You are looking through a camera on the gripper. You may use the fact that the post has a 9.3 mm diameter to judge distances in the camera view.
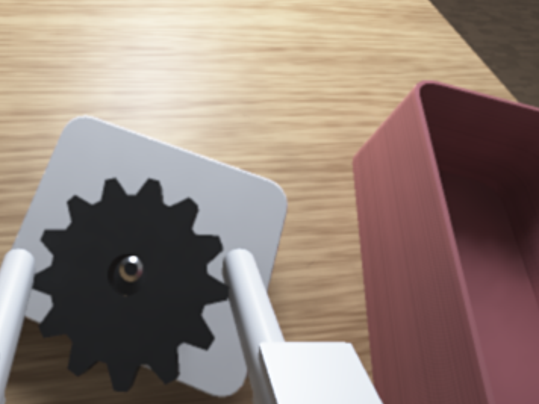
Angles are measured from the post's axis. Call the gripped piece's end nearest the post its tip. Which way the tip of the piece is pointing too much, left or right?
It points too much to the right.

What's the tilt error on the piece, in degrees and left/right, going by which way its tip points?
9.7° right

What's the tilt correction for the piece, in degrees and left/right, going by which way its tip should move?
9.7° left

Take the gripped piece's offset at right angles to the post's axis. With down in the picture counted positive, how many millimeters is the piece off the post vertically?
1.8 mm
